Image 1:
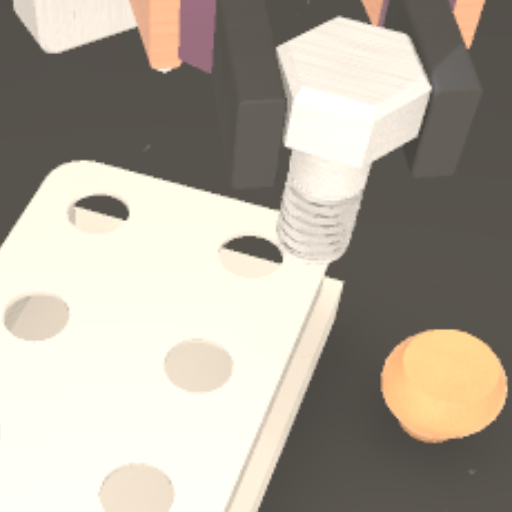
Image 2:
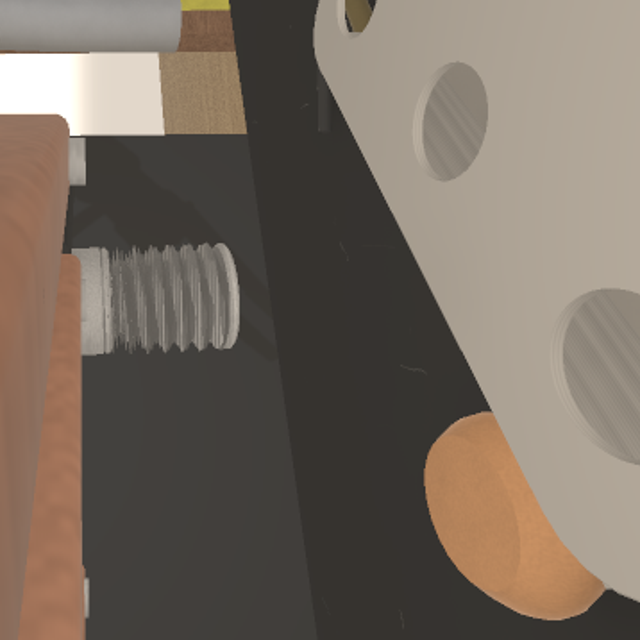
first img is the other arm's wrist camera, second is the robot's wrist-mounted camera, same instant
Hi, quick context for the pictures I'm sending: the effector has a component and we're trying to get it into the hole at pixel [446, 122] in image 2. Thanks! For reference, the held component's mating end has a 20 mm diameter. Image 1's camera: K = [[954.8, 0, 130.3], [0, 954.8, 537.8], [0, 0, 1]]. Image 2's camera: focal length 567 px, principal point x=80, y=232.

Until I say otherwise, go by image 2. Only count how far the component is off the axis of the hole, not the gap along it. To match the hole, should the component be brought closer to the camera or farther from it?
Closer
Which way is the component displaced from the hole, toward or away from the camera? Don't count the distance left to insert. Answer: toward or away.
away
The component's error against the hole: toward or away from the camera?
Away
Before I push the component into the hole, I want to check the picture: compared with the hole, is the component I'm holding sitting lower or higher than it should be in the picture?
lower
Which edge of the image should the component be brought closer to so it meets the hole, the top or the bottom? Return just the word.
top
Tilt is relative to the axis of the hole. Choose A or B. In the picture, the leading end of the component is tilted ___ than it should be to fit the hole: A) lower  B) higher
B
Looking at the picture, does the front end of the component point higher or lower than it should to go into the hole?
higher
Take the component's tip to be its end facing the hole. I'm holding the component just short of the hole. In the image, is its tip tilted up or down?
Up
